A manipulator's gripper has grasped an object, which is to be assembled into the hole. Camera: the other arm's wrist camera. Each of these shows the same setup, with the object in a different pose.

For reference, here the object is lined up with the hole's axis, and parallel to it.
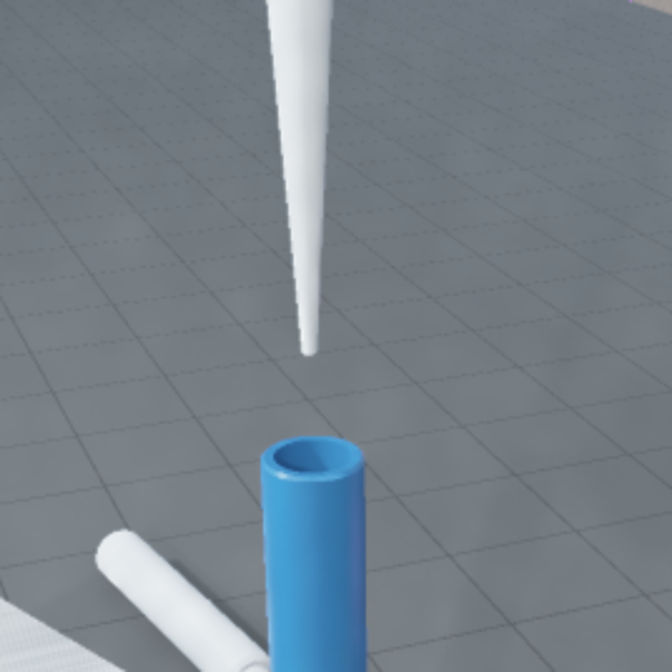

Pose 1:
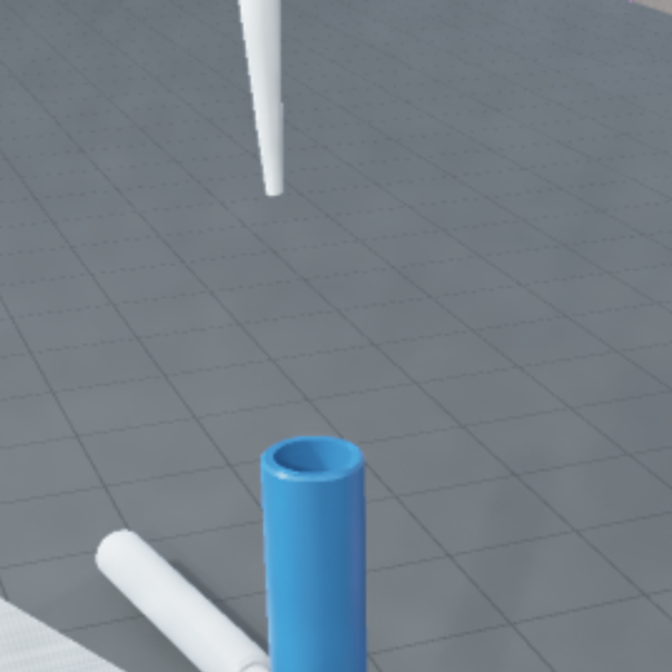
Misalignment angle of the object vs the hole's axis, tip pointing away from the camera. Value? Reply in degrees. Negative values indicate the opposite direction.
-1

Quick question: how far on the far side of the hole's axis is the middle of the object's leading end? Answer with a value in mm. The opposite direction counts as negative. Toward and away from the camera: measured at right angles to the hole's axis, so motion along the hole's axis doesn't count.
0.7

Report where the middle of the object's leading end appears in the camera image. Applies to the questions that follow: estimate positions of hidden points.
x=274, y=193

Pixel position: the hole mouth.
x=312, y=455

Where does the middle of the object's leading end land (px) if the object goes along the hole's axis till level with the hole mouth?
x=284, y=453

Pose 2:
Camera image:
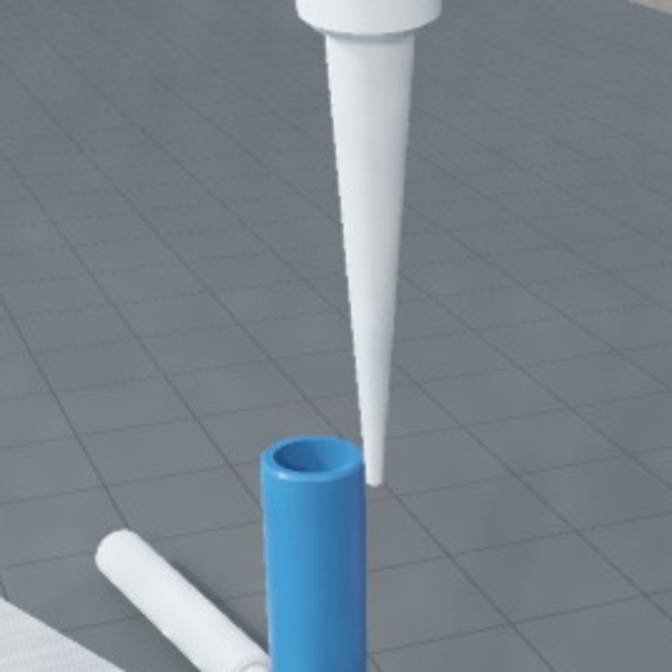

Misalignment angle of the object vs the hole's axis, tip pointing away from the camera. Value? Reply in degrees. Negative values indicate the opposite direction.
9

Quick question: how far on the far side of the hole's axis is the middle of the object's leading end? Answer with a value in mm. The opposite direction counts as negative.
-14.2

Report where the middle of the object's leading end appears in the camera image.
x=374, y=480

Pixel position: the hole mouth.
x=312, y=455

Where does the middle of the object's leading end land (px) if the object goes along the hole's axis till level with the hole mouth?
x=374, y=512

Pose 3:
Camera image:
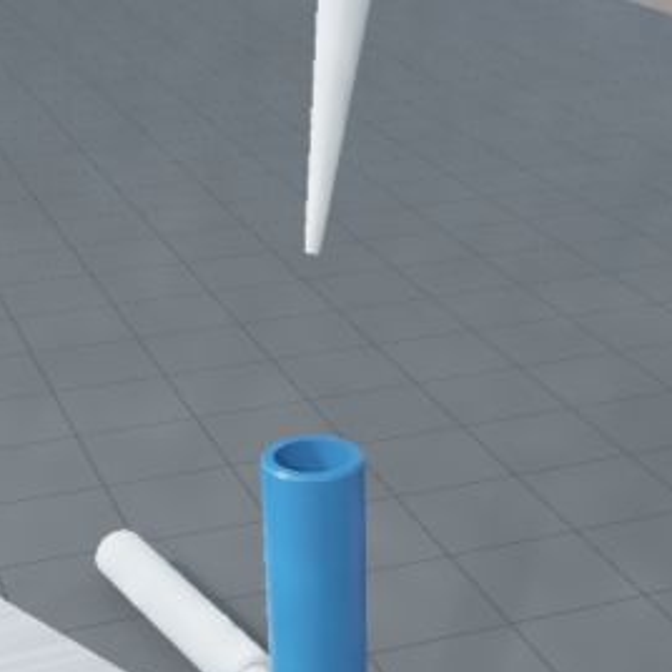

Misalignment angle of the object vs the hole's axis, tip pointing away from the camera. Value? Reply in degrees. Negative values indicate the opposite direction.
4

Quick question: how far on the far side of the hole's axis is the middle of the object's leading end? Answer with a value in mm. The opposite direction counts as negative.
-2.5

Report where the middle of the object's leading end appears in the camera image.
x=312, y=250

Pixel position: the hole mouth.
x=312, y=455

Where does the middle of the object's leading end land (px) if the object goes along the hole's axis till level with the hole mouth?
x=318, y=465

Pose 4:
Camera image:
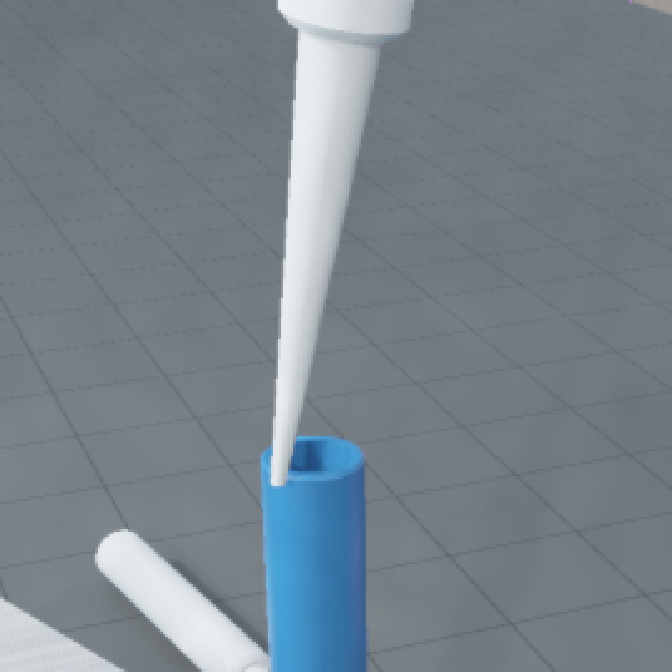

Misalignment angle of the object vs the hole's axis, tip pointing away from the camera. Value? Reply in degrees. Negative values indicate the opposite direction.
2

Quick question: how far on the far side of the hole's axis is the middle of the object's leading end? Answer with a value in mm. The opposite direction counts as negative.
-8.7

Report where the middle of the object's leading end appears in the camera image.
x=278, y=483

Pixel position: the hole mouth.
x=312, y=455

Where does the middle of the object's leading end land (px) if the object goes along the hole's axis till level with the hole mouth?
x=278, y=491

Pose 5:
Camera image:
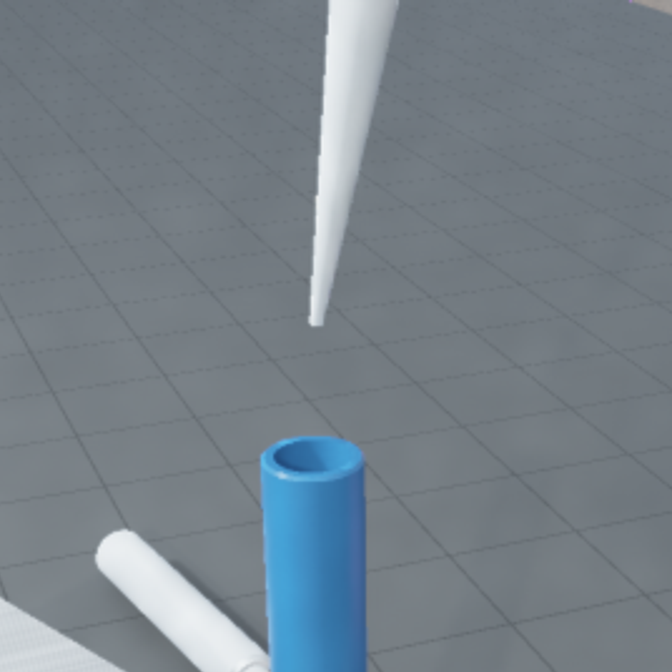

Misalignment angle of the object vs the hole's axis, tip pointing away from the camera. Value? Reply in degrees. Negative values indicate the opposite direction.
17

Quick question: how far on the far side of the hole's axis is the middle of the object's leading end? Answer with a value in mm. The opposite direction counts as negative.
12.7

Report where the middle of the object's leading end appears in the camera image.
x=316, y=322

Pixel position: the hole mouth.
x=312, y=455

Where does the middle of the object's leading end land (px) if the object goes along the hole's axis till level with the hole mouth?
x=318, y=410

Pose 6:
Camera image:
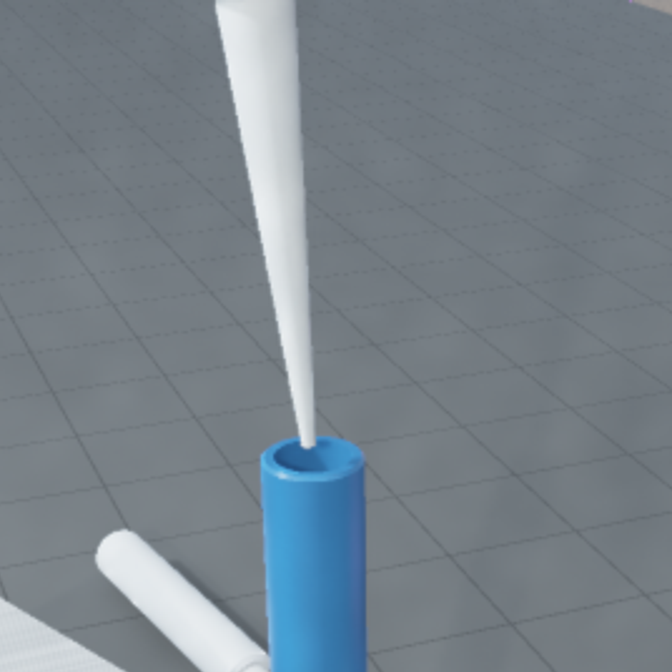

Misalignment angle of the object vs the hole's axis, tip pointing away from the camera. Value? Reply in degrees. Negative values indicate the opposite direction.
-2

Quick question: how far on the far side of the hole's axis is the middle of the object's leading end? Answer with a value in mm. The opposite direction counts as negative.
-2.6

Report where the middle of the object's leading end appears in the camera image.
x=309, y=444

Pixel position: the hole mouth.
x=312, y=455

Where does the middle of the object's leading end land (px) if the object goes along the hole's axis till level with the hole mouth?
x=309, y=465

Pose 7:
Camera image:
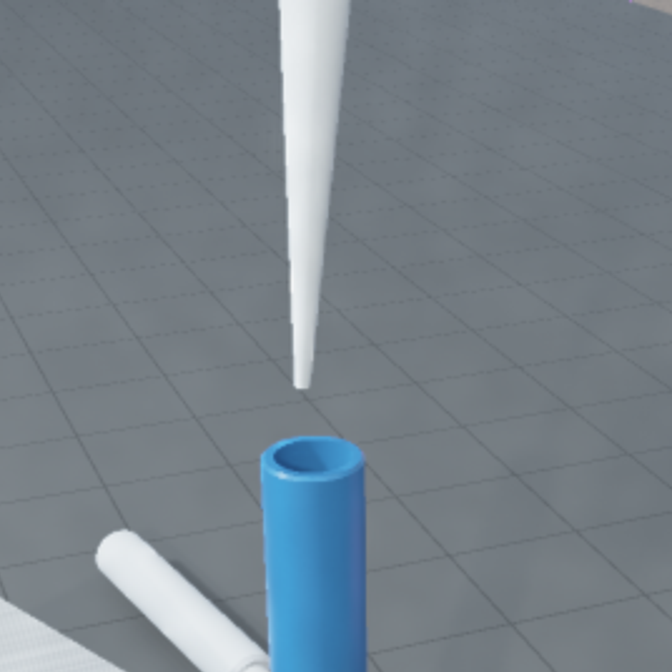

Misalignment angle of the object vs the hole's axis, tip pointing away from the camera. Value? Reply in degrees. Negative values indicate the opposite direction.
-1

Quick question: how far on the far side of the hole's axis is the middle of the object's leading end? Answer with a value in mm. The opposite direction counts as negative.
-8.1

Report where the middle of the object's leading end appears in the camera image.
x=302, y=385

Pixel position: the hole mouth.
x=312, y=455

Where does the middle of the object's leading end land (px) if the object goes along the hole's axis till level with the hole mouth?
x=305, y=487
